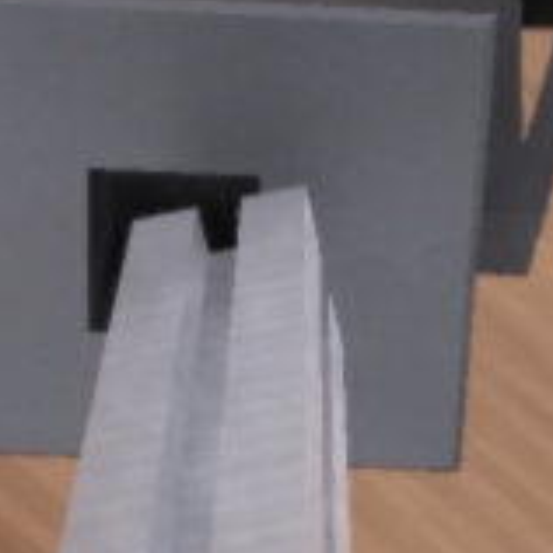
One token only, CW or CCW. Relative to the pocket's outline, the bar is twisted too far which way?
CCW
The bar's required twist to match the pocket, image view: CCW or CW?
CW
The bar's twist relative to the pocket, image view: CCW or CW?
CCW
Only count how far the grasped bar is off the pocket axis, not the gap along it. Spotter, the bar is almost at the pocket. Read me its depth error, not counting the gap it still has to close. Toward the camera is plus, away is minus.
+2.5 mm
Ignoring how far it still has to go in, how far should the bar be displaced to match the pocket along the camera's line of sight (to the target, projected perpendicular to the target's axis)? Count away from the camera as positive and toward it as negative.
+2.5 mm
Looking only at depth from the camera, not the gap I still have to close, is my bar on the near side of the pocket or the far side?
It's on the near side.
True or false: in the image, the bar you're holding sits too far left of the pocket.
False
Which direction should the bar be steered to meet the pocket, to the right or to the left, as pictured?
It should be steered to the left.
